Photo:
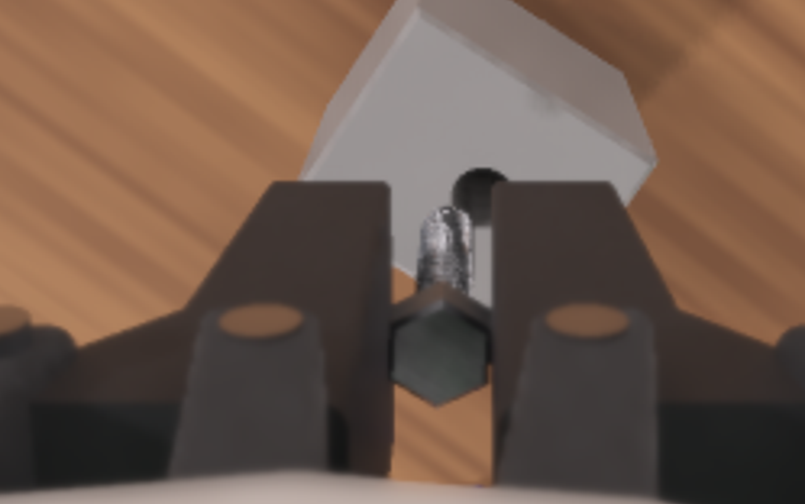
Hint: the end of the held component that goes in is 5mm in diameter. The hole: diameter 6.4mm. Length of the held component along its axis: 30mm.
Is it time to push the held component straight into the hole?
No. Shift the held component 3 mm right. Then guide it straight in.
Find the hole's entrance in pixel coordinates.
(482, 198)
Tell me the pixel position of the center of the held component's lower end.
(447, 229)
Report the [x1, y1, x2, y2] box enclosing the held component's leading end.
[422, 205, 473, 253]
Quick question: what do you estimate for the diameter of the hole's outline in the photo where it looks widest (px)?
64 px
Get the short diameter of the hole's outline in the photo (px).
60 px
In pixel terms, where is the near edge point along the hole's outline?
(483, 167)
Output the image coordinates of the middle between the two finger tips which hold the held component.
(442, 314)
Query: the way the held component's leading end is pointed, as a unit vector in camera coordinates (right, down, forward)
[0.00, -0.24, 0.97]
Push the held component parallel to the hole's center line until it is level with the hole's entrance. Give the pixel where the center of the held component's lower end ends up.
(449, 200)
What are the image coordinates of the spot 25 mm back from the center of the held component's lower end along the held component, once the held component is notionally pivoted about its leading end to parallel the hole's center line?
(441, 331)
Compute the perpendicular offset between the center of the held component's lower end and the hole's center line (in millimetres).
3 mm
